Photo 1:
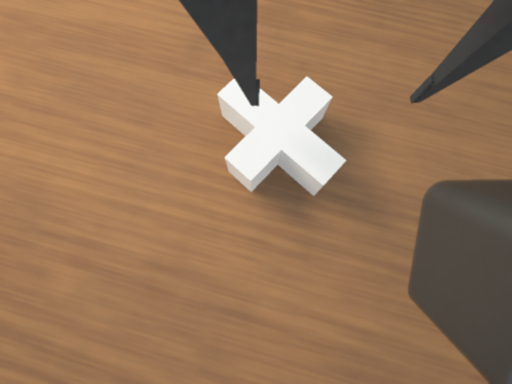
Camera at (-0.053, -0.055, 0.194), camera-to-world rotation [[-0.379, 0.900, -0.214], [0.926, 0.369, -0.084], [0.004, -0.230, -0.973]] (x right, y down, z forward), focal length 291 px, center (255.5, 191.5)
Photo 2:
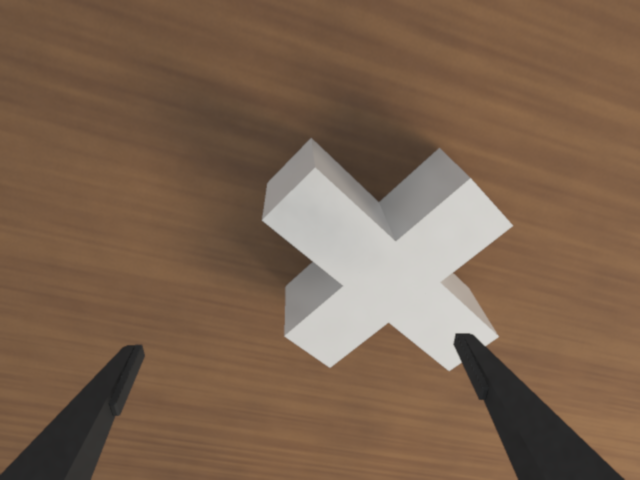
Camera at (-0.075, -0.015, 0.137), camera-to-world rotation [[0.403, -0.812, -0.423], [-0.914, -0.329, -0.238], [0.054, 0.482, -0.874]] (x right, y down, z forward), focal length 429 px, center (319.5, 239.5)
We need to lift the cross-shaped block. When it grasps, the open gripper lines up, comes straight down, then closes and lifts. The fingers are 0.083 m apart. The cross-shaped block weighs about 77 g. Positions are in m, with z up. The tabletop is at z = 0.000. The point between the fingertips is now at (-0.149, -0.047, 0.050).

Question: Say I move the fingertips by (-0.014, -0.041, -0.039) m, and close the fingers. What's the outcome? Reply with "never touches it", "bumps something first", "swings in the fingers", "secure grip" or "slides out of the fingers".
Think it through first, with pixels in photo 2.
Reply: Open fingertips: (275, 331) and (490, 324)
Their height above the table: 0.011 m
Way in: clear.
The fingers overlap it by 0.018 m from their tips.
They meet a corner or a slope.
That's too steep for friction to hold.
Answer: slides out of the fingers
